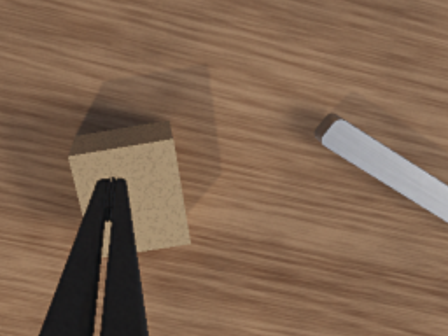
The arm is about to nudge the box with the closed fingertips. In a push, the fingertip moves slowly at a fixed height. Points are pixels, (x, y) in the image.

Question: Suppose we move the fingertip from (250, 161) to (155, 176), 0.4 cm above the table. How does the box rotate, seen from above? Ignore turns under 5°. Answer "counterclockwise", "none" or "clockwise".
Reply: none
